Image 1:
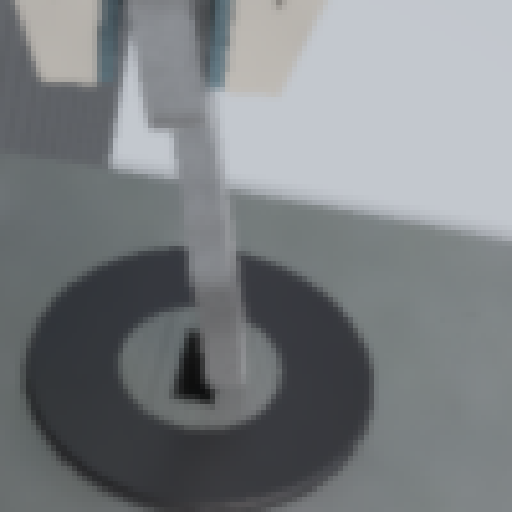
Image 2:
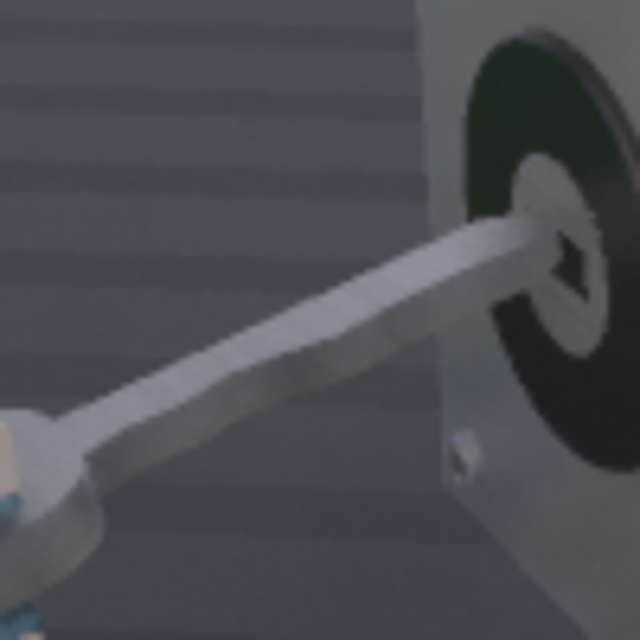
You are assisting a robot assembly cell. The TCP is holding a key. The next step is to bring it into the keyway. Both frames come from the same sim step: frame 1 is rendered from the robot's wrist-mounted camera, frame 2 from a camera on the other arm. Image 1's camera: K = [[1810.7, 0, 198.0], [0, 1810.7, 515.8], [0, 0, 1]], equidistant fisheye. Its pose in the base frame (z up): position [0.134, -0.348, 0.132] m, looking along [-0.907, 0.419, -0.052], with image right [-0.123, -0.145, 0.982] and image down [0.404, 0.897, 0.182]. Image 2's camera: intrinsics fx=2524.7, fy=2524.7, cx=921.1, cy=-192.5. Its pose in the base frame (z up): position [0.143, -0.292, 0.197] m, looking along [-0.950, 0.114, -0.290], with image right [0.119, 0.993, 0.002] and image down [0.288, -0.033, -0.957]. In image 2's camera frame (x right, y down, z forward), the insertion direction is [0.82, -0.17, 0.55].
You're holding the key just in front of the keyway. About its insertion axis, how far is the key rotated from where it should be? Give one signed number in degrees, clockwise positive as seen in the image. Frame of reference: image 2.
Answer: -8°

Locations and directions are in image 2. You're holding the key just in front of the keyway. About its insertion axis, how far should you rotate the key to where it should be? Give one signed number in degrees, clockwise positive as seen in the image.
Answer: +8°

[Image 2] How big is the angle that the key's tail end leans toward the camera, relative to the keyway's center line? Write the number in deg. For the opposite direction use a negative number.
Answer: -3

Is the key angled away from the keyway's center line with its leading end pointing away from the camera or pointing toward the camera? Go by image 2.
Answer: toward

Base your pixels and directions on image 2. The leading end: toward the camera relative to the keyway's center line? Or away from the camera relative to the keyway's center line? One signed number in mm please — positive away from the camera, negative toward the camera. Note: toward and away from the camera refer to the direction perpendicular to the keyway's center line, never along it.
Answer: -3

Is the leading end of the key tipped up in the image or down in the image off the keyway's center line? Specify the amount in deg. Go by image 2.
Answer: up, 9°

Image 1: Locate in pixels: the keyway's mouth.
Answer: (200, 366)

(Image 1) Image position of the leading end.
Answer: (228, 377)

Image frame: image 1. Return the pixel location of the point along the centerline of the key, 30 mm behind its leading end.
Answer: (189, 89)

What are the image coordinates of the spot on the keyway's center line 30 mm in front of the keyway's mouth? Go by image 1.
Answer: (230, 81)

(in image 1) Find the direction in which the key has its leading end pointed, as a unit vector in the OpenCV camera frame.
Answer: [0.10, 0.60, 0.80]

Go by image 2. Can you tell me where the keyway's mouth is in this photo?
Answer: (558, 254)

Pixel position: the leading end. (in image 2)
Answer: (550, 233)

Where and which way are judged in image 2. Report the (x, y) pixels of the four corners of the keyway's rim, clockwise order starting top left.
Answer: (529, 206), (586, 252), (588, 303), (531, 256)

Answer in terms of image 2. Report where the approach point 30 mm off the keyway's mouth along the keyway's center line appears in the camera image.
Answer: (86, 392)

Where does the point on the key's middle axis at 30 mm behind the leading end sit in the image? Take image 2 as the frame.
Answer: (90, 456)

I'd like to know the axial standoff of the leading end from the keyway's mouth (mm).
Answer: 1 mm

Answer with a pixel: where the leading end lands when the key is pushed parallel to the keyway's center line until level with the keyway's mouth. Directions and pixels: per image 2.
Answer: (569, 228)

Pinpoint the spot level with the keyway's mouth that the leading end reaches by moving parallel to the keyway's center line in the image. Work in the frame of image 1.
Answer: (227, 388)
